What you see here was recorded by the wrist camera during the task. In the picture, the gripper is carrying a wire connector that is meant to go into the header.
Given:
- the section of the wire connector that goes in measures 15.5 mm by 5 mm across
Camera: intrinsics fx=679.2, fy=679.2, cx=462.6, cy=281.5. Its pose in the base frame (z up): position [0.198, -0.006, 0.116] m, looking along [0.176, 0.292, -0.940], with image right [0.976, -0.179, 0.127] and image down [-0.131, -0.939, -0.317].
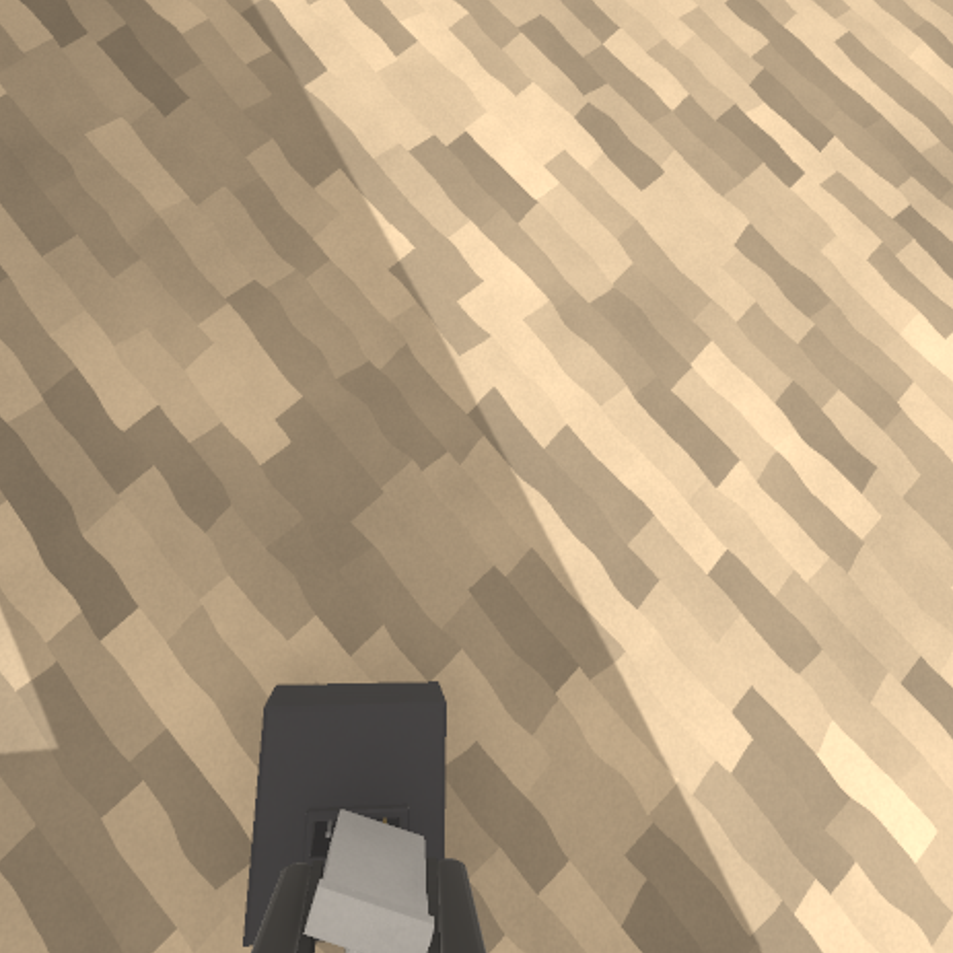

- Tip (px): (377, 838)
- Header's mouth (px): (356, 837)
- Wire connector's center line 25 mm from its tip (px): (370, 919)
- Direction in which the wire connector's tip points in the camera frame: [-0.08, 0.32, 0.94]
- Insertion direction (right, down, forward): [-0.13, 0.32, 0.94]
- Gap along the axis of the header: 0.5 mm
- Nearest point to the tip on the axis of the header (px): (356, 838)
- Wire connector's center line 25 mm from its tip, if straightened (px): (379, 918)
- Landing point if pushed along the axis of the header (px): (377, 837)
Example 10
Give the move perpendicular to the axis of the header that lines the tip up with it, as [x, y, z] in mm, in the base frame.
[-3.6, 0.8, 0.0]
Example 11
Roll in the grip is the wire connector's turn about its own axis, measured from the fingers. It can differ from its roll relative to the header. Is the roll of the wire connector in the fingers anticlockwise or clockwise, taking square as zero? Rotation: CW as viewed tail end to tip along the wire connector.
Clockwise
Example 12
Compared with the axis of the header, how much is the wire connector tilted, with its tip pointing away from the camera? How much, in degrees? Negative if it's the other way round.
+0.2
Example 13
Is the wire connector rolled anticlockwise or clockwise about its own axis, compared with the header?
Clockwise
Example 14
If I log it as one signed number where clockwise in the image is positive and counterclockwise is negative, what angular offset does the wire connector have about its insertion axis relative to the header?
16.3°
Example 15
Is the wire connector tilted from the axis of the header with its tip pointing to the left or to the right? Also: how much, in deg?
Right, 2.8 deg
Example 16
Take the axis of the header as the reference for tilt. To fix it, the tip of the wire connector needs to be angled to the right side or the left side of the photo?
It needs to be angled to the left side.
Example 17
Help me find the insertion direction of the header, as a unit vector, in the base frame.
[0.00, 0.00, -1.00]
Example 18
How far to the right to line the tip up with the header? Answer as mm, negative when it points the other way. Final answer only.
-3.6
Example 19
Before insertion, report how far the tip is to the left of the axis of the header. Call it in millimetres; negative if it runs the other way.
-3.6
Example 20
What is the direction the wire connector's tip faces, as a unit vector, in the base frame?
[0.05, -0.01, -1.00]
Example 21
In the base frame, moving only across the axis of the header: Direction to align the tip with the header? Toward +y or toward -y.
+y
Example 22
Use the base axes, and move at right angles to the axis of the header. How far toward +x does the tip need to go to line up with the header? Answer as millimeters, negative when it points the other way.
-3.6
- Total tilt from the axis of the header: 2.8 deg
